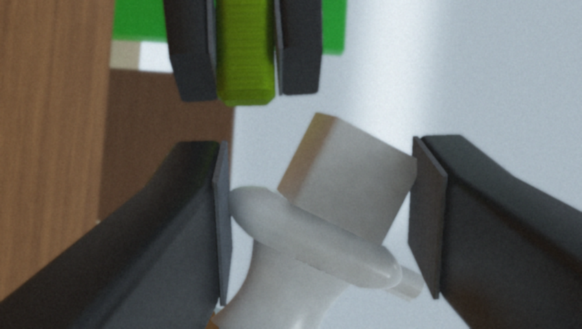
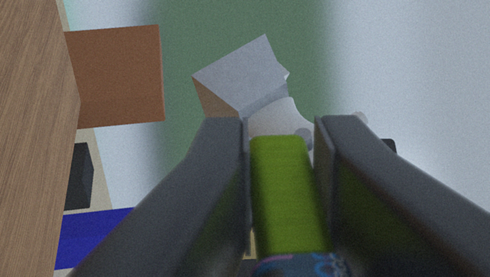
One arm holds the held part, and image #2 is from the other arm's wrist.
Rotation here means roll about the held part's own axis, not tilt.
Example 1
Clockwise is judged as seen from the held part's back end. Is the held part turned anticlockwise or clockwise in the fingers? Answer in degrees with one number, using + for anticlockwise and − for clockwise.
-12
